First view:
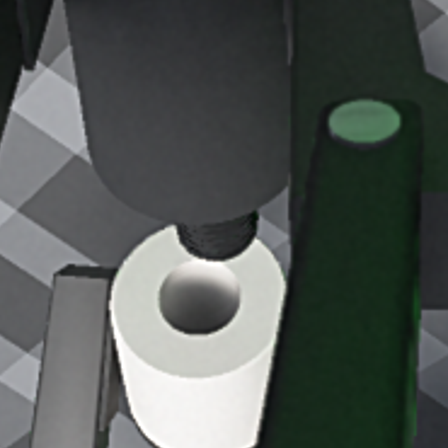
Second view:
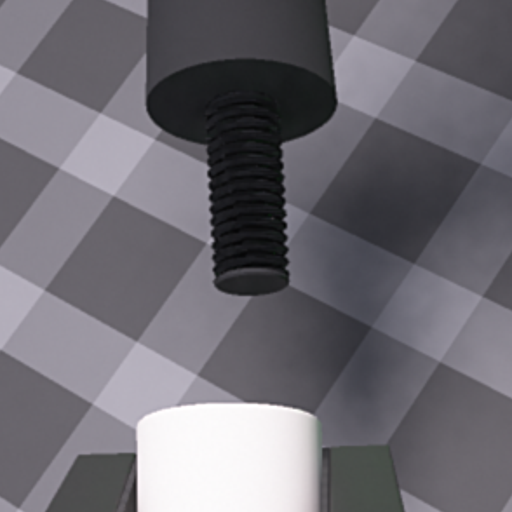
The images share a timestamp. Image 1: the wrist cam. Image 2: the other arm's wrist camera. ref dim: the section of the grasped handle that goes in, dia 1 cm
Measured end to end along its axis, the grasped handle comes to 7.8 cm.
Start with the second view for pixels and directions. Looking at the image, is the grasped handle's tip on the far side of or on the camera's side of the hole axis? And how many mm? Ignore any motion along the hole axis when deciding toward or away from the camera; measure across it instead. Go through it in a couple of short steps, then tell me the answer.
The second view: leading end at (252, 285), hole at (230, 423)
The first view: leading end at (218, 226), hole at (199, 297)
Let g be the gap along the axis, d the offset away from the second view's camera, and s the offset to the right in the second view
s ≈ 3.1 mm
In the second view it looks 17.5 mm out along the axis: 0.98 g - 0.21 d = 17.5
In the first view it looks 7.9 mm out along the axis: 0.46 g + 0.88 d - 0.13 s = 7.9
Solving: g = 17.9 mm, d = 0.1 mm
Answer: 0.1 mm to the far side

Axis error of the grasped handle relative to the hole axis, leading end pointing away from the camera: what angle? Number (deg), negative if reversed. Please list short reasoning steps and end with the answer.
Leading end at (252, 285)
30 mm back along its center line: (239, 59)
If it were straight, that would be at (247, 63)
The difference has a component of 4.0 px towards the camera
At about 4.12 px/mm, that's 4.0 / 4.12 = 1.0 mm
Its rear end leans asin(1.0 / 30) = 2° that way, so its leading end points away from the camera
Answer: 2

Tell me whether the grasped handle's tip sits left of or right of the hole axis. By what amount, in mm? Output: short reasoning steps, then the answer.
Leading end at (252, 285), hole at (230, 423)
Gap along the axis ≈ 17.9 mm
Pushed straight in, it lands at (254, 423)
Its miss has a component of 24.8 px right
Scale that way ≈ 8.04 px/mm
Offset = 24.8 / 8.04 = 3.1 mm
Answer: 3.1 mm right

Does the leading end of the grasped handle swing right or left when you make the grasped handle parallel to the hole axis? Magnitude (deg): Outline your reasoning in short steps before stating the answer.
Leading end at (252, 285)
30 mm back along its center line: (239, 59)
If it were straight, that would be at (247, 63)
The difference has a component of 7.7 px left
At about 7.72 px/mm, that's 7.7 / 7.72 = 1.0 mm
Its rear end leans asin(1.0 / 30) = 2° that way, so its leading end points right
Answer: 2 degrees left
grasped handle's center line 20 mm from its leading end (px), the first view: (204, 138)
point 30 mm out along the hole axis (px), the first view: (186, 172)
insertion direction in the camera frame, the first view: [-0.01, 0.65, 0.76]
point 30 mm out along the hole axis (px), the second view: (226, 194)
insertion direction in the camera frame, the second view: [0.03, 0.99, -0.13]
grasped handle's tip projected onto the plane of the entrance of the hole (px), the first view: (223, 296)

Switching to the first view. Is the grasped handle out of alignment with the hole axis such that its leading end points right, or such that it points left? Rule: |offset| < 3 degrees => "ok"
ok

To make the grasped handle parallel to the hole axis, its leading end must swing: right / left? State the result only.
left
